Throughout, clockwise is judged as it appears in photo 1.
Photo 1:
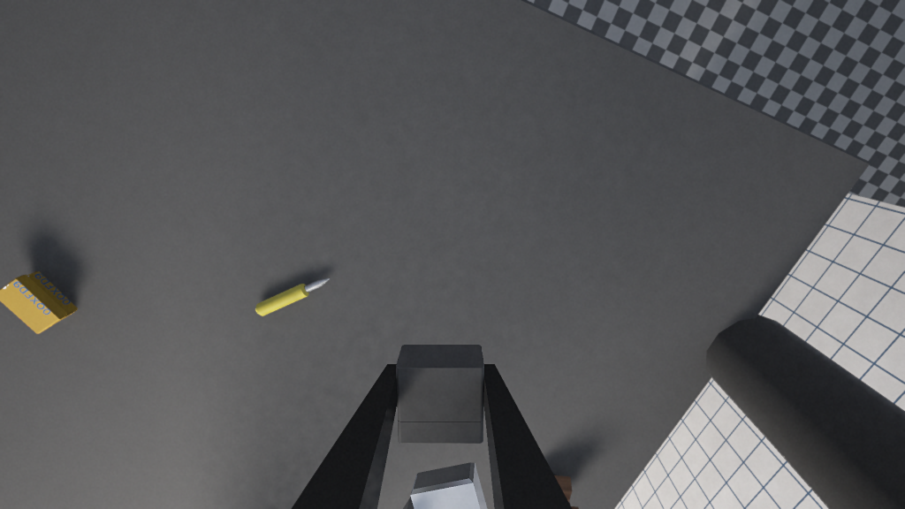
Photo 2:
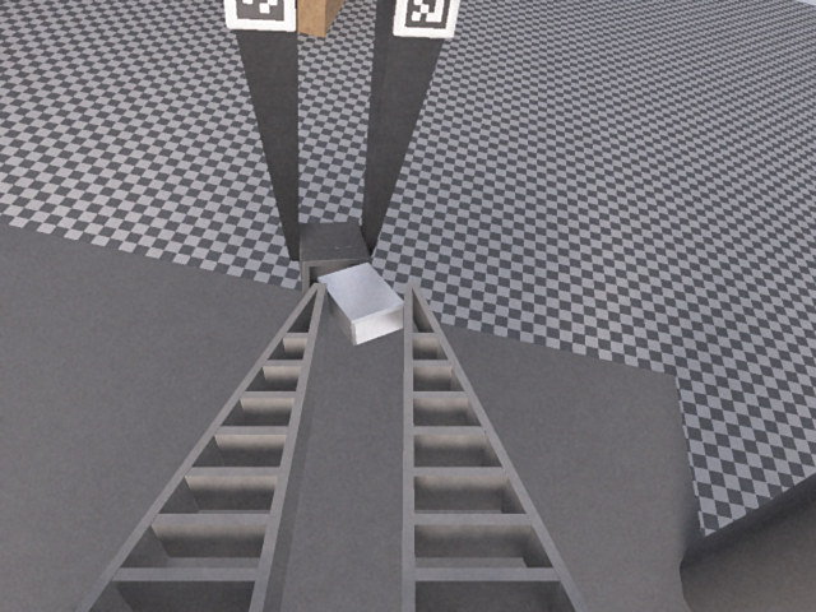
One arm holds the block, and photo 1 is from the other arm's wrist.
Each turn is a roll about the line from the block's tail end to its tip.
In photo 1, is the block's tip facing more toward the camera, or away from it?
Toward
